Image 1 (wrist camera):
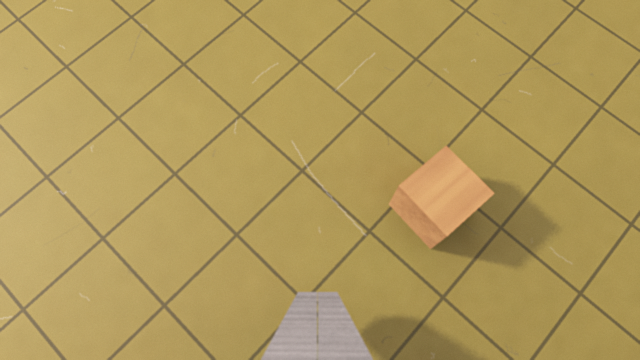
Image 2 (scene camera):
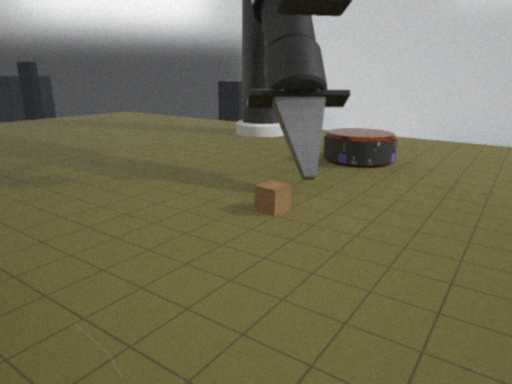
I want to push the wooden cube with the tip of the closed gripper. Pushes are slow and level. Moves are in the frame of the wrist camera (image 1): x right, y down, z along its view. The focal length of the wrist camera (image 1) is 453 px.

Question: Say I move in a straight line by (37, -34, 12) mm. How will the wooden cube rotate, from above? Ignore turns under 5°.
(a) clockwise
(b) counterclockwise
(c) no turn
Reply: a
